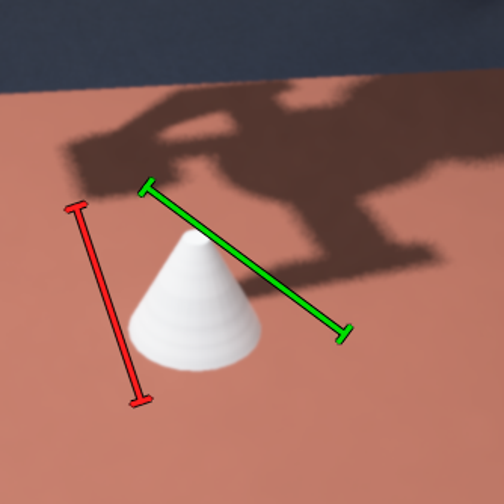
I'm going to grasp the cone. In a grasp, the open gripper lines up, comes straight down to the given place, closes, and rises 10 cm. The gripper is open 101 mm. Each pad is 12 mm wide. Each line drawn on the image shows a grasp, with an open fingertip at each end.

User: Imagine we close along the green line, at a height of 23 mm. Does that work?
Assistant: No
